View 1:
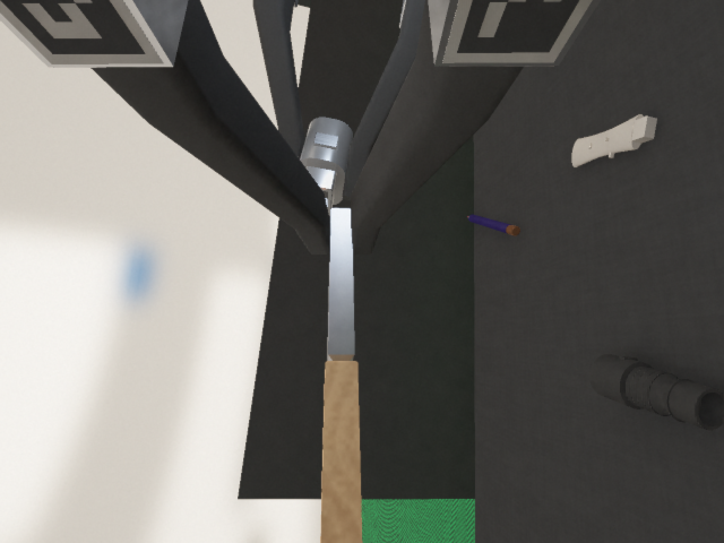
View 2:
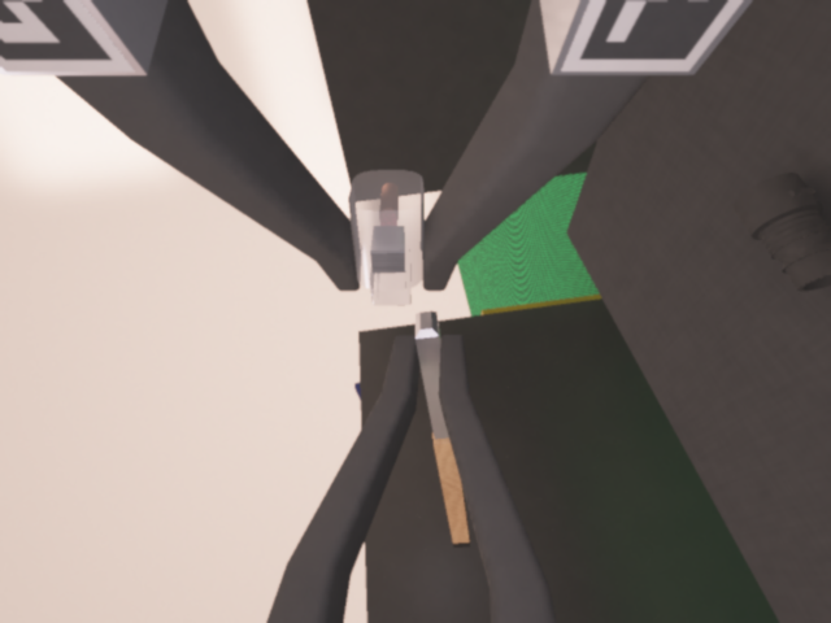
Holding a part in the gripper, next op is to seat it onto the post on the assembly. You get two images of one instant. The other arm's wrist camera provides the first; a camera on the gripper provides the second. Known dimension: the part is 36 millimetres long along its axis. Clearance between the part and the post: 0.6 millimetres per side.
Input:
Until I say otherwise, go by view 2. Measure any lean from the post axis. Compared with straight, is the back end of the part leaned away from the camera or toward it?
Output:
Toward the camera
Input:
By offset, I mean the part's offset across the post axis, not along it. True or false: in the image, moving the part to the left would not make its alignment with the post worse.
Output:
False
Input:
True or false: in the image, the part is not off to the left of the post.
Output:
False
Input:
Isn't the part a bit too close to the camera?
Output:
No
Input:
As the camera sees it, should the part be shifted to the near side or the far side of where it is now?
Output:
the near side
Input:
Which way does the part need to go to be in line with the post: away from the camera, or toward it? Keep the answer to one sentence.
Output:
It needs to go toward the camera.
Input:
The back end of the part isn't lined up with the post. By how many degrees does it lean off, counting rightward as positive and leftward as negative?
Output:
+8°
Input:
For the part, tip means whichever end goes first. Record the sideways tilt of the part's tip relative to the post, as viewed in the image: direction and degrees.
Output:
Left, 8°
